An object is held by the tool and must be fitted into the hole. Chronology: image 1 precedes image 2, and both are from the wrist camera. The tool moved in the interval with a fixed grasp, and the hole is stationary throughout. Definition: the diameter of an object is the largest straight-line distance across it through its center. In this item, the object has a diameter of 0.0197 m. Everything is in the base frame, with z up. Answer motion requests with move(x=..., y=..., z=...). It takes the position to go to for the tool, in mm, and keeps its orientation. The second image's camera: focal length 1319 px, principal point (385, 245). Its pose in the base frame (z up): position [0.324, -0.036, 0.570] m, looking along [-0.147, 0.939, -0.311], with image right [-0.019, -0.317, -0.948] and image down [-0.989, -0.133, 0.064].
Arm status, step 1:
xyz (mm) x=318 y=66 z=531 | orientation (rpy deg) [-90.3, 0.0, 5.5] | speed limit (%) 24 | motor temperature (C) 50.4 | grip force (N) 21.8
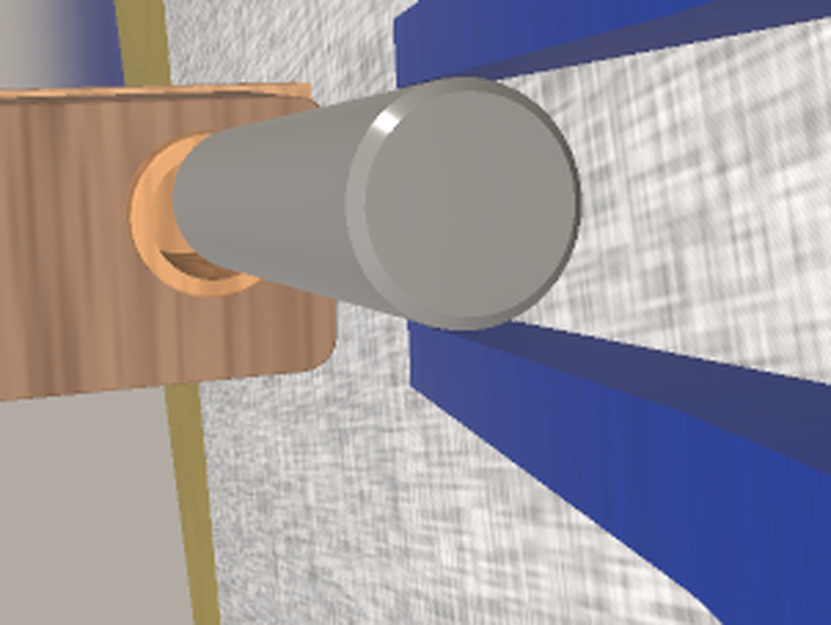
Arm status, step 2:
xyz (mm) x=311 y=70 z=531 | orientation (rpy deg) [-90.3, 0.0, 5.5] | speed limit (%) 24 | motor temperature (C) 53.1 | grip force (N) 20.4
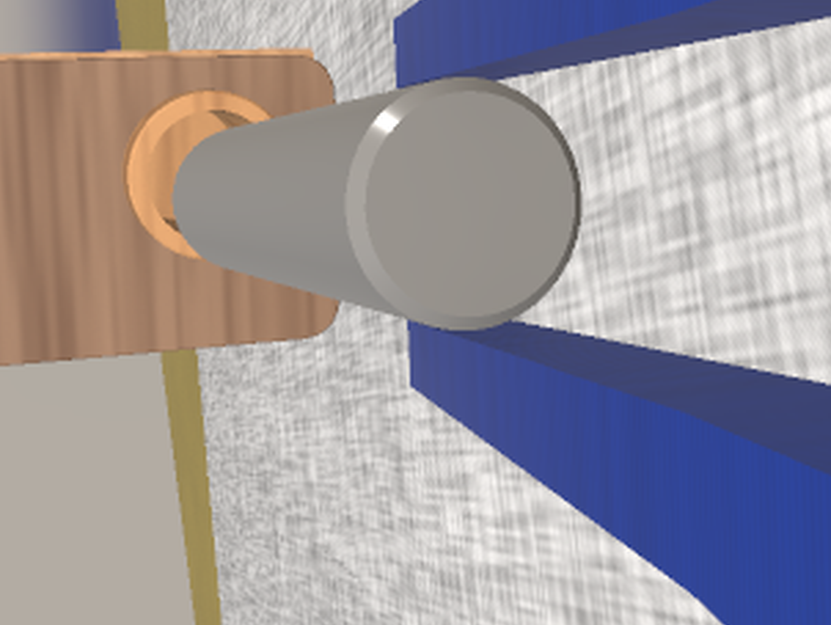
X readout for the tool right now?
311 mm

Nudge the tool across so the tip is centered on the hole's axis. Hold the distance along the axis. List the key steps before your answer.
Now at x=311 y=70 z=531
Move by x=1 y=0 z=0
x: 311 + 1 = 312
y: 70 + 0 = 70
z: 531 + 0 = 531
Final answer: move(x=312, y=70, z=531)

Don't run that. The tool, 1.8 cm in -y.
move(x=311, y=52, z=531)
